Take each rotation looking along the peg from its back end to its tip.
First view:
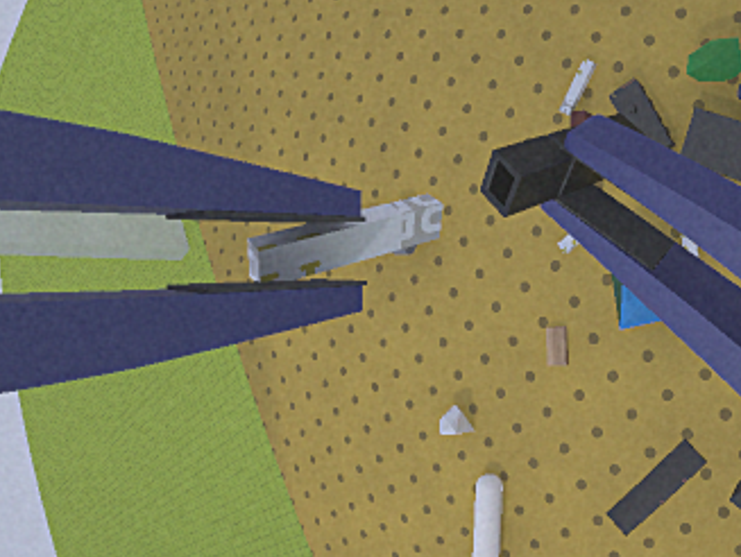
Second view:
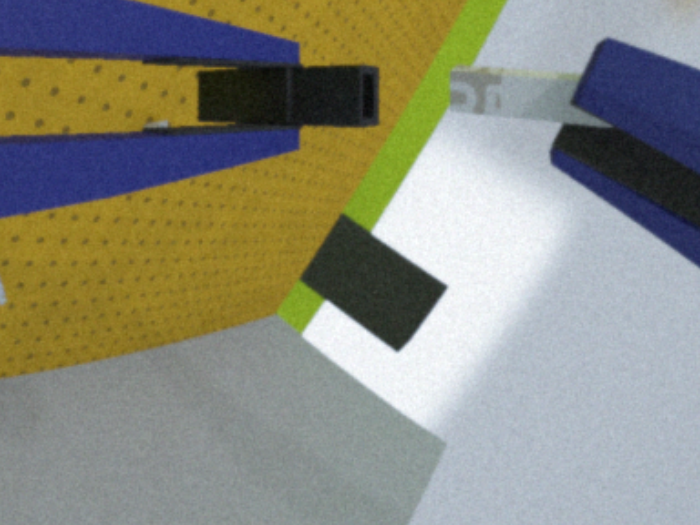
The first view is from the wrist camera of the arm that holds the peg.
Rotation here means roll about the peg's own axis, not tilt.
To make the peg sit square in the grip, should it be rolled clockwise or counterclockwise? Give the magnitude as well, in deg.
Counterclockwise, 29°

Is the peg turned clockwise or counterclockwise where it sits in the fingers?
Clockwise
